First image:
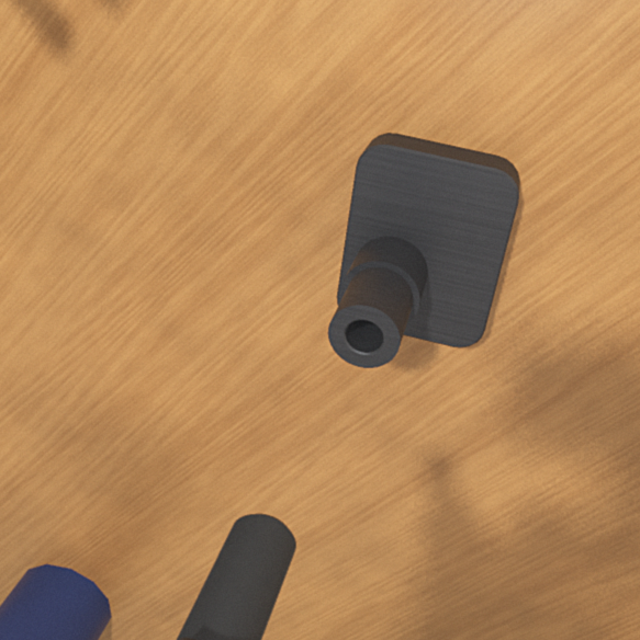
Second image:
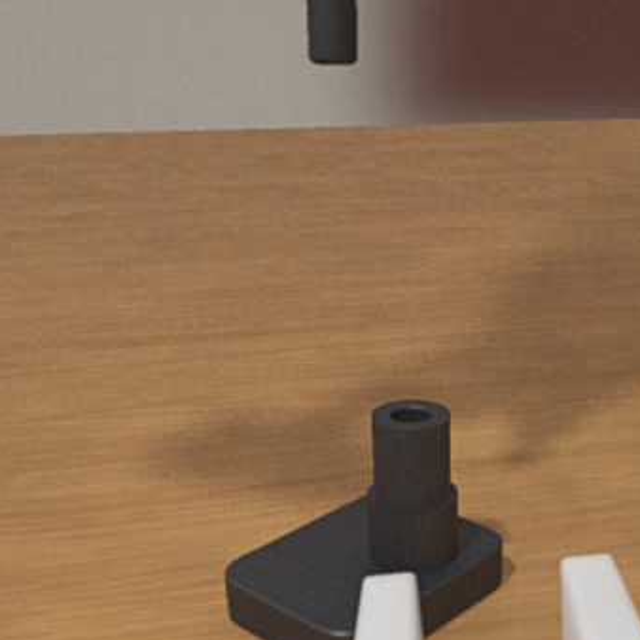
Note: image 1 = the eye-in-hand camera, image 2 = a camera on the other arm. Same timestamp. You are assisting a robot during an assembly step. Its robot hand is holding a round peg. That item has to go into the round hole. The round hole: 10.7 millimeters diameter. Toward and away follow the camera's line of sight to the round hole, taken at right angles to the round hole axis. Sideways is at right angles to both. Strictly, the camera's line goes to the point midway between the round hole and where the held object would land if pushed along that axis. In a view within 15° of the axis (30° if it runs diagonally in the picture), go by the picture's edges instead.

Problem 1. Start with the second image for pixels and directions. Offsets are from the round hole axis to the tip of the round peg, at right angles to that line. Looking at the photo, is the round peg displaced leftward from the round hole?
Yes

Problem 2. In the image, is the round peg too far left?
Yes

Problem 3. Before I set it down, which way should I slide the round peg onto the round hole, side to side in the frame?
Right

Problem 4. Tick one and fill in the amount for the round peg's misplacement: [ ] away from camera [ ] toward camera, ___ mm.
Toward camera, 13.9 mm

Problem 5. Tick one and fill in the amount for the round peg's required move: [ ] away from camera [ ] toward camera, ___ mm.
Away from camera, 13.9 mm
